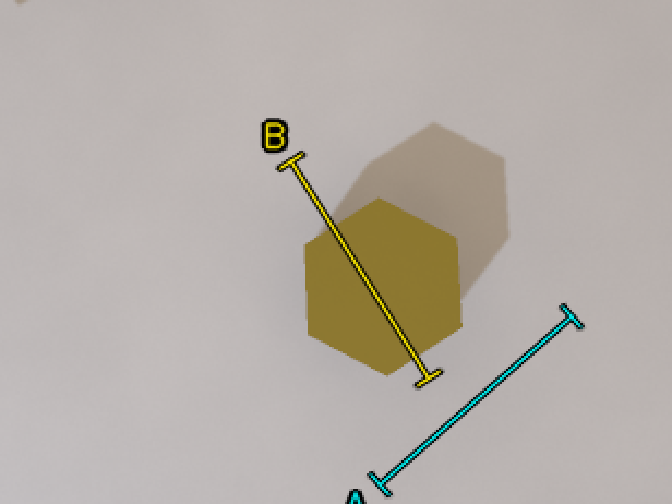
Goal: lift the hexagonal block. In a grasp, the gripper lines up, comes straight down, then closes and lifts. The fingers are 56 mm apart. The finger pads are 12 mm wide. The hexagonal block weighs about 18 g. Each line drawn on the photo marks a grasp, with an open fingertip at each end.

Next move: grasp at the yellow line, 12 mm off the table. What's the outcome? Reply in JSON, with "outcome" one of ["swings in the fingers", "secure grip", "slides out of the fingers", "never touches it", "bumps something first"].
{"outcome": "secure grip"}
